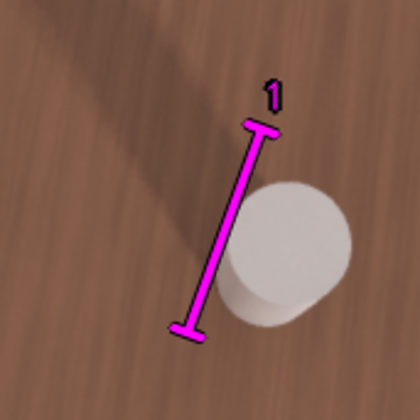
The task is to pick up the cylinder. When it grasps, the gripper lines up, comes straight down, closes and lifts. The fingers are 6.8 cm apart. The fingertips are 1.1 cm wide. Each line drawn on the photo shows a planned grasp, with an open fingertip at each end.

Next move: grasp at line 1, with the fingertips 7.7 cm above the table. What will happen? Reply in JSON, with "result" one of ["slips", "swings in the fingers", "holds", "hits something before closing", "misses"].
{"result": "slips"}
